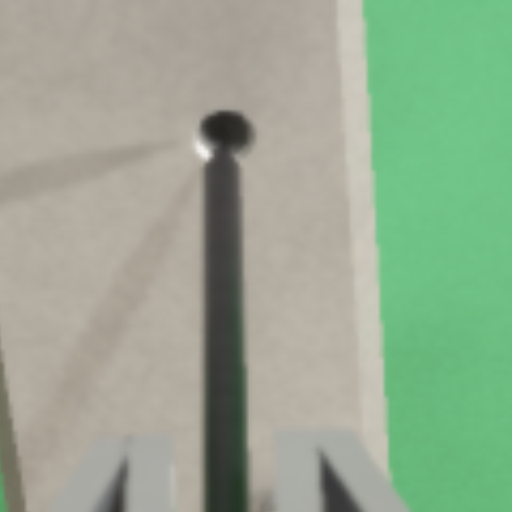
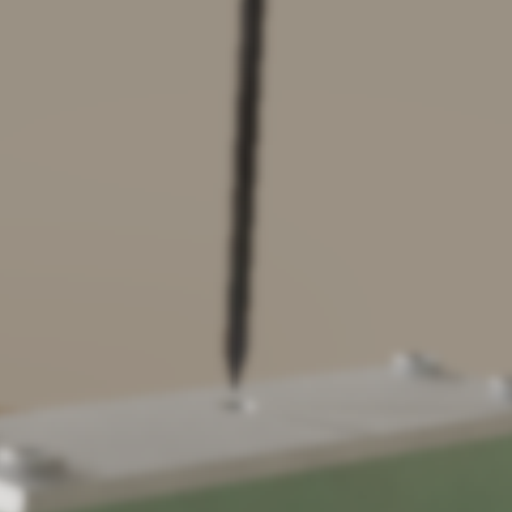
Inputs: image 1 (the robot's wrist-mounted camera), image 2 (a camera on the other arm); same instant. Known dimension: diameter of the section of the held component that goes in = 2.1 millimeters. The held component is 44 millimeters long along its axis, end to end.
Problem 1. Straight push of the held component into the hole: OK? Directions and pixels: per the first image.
Yes. It's lined up and straight, so push it straight in.
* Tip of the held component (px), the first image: [221, 142]
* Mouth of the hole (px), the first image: [224, 136]
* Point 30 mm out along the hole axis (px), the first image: [228, 484]
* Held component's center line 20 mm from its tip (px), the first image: [224, 359]
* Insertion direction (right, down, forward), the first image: [0.03, -0.62, 0.79]
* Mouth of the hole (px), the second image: [235, 405]
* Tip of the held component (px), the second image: [234, 392]
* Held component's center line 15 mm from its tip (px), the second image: [243, 203]
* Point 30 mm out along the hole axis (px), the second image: [257, 11]
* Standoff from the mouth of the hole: 1.2 mm
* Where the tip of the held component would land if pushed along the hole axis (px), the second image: [233, 406]
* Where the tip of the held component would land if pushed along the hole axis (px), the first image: [221, 131]
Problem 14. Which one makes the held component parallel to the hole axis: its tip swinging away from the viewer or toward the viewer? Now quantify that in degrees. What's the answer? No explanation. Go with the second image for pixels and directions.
0°
